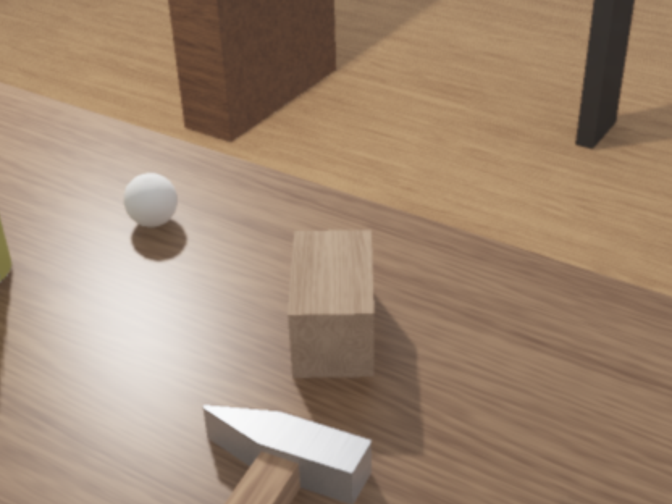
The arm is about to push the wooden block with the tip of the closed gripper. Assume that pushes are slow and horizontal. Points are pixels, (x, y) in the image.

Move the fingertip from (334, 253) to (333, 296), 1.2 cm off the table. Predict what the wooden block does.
It slides along with almost no turn.
